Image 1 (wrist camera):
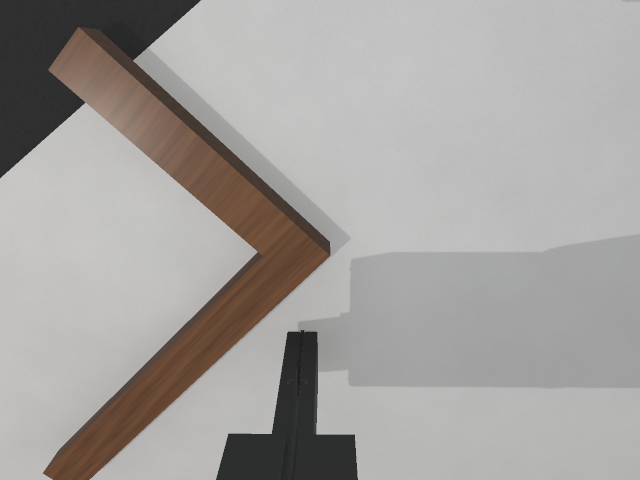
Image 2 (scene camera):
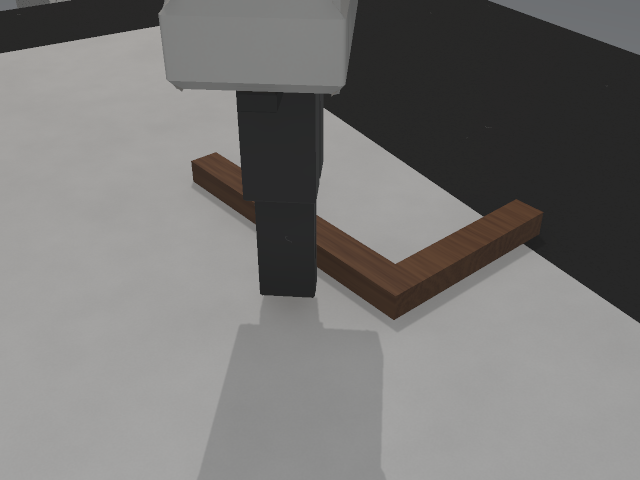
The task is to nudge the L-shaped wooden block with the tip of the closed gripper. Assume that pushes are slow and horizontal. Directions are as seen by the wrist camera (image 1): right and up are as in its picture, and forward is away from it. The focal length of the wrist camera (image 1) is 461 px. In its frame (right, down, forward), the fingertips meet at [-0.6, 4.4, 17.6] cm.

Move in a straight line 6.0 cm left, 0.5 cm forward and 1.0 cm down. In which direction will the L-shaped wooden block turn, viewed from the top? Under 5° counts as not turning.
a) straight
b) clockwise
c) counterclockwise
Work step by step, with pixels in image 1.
The push goes from [303, 355] to [150, 377].
In image 1, it goes mostly left.
The center of mass is at [178, 298].
The push's line passes below the center of mass.
Pushing left, below the center of mass, turns it clockwise.
Answer: b
